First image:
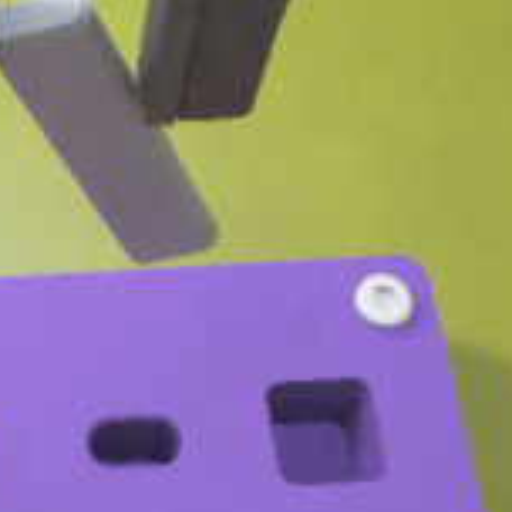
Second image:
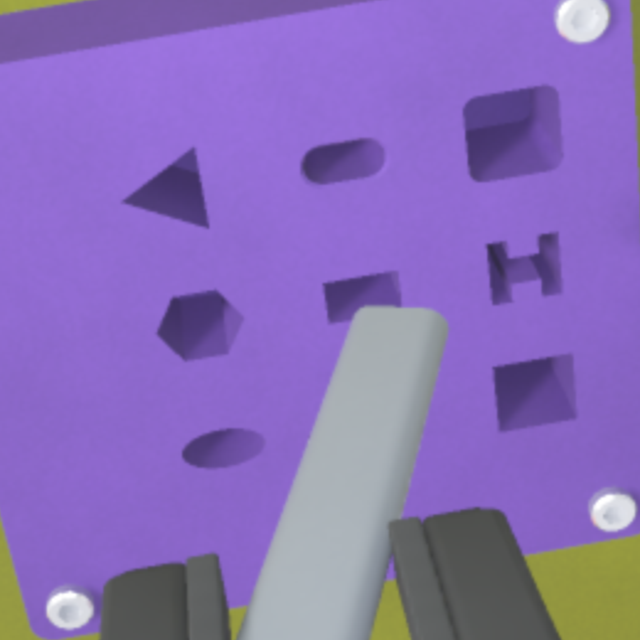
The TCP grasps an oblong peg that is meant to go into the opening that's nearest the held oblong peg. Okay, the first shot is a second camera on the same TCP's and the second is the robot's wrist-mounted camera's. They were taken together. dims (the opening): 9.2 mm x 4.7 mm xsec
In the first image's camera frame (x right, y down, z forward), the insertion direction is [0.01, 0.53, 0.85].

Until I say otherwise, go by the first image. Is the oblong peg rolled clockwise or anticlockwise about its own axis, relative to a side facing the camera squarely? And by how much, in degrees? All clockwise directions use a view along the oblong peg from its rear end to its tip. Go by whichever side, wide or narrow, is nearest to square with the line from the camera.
21° clockwise
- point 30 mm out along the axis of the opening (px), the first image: [174, 320]
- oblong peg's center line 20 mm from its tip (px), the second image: [349, 488]
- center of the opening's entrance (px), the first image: [135, 441]
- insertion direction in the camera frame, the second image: [-0.08, -0.36, 0.93]
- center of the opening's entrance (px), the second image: [344, 163]
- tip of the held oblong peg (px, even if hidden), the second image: [401, 321]
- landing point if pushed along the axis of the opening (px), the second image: [337, 128]
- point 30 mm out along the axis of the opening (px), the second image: [396, 321]
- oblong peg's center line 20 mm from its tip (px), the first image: [106, 134]
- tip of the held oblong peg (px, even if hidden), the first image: [173, 240]
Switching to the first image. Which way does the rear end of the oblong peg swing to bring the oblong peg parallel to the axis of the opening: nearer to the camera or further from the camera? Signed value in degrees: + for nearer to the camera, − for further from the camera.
-8
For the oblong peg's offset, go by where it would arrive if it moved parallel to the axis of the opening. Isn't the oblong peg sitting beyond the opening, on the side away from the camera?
Yes
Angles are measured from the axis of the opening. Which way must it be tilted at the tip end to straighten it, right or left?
left
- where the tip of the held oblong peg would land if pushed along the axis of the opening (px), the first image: [127, 399]
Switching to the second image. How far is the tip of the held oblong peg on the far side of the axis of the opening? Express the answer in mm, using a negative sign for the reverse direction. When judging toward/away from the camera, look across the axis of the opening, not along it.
-4.4
